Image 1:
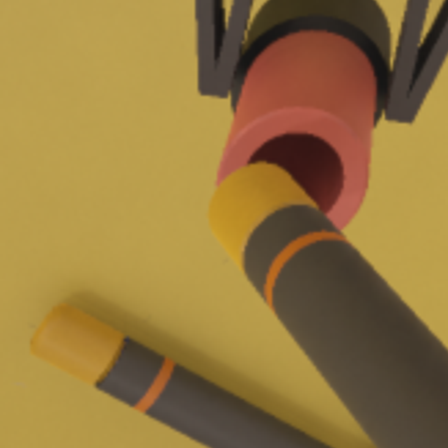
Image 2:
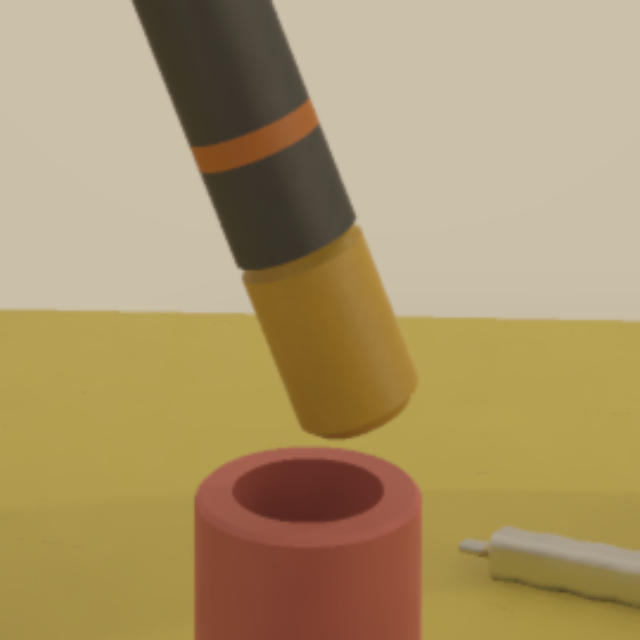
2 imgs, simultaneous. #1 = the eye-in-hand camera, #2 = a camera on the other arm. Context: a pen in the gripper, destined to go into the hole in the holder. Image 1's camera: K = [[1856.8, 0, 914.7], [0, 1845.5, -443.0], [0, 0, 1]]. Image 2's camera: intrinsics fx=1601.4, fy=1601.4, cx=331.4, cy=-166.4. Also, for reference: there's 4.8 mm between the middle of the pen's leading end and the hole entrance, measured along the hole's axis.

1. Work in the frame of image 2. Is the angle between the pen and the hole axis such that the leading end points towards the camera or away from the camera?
away

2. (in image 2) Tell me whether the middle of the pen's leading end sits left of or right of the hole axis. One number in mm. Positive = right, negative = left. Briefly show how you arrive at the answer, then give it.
Leading end at (364, 412), hole at (308, 489)
Gap along the axis ≈ 4.8 mm
Pushed straight in, it lands at (364, 482)
Its miss has a component of 55.7 px right
Scale that way ≈ 14.76 px/mm
Offset = 55.7 / 14.76 = 3.8 mm
Answer: 3.8

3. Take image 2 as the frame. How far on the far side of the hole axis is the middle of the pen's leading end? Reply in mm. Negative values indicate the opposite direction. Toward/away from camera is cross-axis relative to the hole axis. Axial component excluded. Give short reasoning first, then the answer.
Image 2: leading end at (364, 412), hole at (308, 489)
Image 1: leading end at (249, 201), hole at (293, 180)
Let g be the gap along the axis, d the offset away from image 2's camera, and s the offset to the right in image 2
s ≈ 3.8 mm
In image 2 it looks 4.8 mm out along the axis: 0.92 g + 0.39 d - 0.01 s = 4.8
In image 1 it looks 2.5 mm out along the axis: 0.34 g + 0.94 d - 0.05 s = 2.5
Solving: g = 4.8 mm, d = 1.1 mm
Answer: 1.1

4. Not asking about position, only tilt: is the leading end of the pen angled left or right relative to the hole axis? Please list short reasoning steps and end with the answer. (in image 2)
Leading end at (364, 412)
20 mm back along its center line: (257, 141)
If it were straight, that would be at (365, 119)
The difference has a component of 107.2 px left
At about 14.79 px/mm, that's 107.2 / 14.79 = 7.2 mm
Its rear end leans asin(7.2 / 20) = 21° that way, so its leading end points right
Answer: right

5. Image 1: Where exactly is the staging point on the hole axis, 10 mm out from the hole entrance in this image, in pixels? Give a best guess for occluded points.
(286, 215)

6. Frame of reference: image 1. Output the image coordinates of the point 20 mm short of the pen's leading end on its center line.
(313, 278)

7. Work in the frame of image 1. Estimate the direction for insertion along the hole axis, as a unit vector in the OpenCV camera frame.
[-0.26, -0.03, 0.97]

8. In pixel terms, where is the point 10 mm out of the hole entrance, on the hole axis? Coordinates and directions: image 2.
(308, 341)

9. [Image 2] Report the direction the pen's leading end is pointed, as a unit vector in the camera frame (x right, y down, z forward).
[0.36, 0.93, 0.05]

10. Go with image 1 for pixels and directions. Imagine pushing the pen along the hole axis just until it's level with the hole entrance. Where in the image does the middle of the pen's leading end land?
(253, 185)

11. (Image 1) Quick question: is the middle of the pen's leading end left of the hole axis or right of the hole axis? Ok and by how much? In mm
3.8 mm left

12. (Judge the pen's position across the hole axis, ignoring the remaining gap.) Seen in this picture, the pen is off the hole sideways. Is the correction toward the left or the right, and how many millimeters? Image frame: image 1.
Toward the right, 3.8 mm
